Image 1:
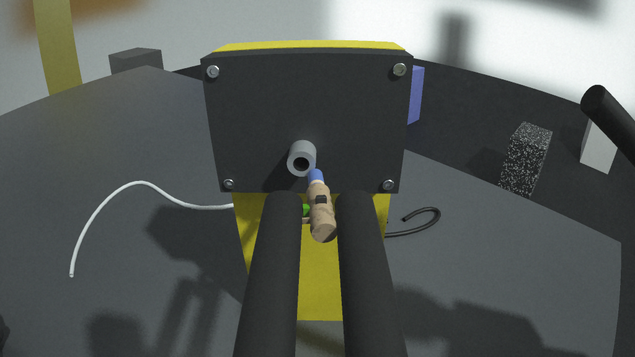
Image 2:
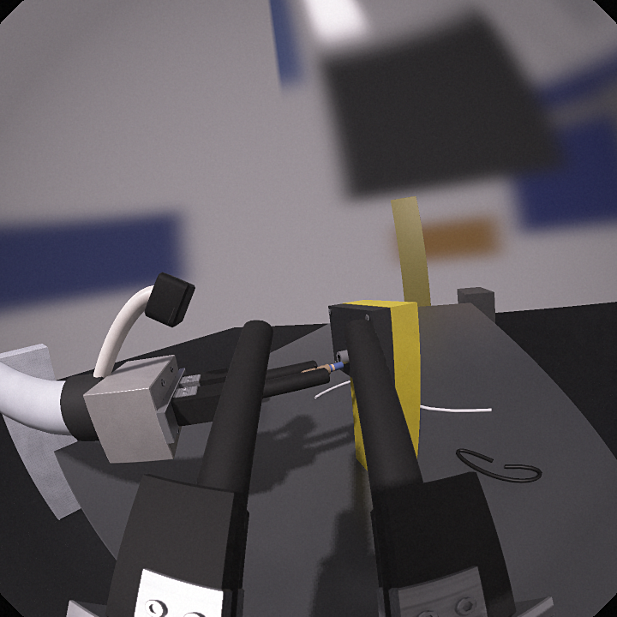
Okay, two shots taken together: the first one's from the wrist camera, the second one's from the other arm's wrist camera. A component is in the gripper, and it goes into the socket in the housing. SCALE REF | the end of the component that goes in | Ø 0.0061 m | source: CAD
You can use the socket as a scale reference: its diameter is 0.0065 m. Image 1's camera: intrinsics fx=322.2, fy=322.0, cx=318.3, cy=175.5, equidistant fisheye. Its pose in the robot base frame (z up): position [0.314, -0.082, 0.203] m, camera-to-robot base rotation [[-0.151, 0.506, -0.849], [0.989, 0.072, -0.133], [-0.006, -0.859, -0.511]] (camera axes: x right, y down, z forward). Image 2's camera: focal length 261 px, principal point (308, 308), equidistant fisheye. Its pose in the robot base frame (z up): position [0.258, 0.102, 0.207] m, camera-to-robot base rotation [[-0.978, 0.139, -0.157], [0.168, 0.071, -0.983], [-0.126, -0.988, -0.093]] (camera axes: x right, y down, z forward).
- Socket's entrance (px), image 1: (301, 164)
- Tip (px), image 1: (314, 174)
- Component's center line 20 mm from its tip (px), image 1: (319, 204)
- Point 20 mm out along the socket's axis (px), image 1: (297, 192)
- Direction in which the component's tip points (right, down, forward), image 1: [-0.10, -0.52, 0.85]
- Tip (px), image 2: (341, 365)
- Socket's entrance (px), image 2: (339, 358)
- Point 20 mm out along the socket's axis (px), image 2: (317, 363)
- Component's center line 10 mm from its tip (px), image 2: (331, 368)
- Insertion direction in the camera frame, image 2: [0.95, -0.15, 0.28]
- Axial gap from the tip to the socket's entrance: 0.4 mm
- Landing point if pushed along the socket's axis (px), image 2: (342, 364)
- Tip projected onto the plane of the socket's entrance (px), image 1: (314, 174)
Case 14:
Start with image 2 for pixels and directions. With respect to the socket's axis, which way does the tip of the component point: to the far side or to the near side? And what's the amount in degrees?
6° to the far side
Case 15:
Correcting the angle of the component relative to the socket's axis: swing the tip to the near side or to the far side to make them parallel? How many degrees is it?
6° to the near side
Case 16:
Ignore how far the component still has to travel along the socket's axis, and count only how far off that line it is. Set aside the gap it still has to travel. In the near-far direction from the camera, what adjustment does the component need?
Move it farther from the camera.
